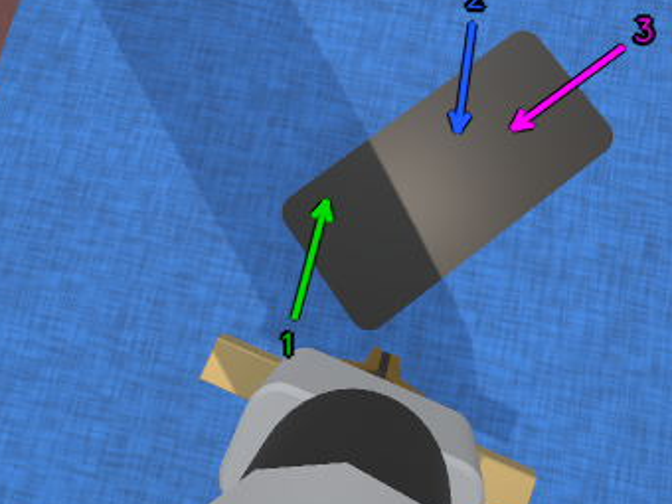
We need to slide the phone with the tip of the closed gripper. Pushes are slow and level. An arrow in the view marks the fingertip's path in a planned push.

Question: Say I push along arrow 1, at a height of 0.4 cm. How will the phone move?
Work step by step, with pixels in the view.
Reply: The push goes from (294, 317) to (326, 202).
In the view, it goes mostly up.
The center of mass is at (449, 173).
The push's line passes left of the center of mass.
Pushing up, left of the center of mass, turns it clockwise.
Answer: It slides, and turns clockwise by about 15° (seen from above).
